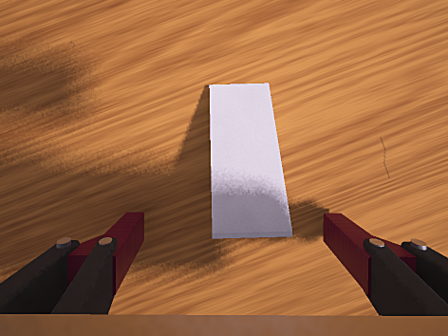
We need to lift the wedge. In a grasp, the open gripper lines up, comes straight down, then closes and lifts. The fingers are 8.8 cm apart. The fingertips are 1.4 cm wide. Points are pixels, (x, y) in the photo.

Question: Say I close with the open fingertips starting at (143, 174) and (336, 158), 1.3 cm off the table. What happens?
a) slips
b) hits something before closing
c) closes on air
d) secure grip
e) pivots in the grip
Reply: d
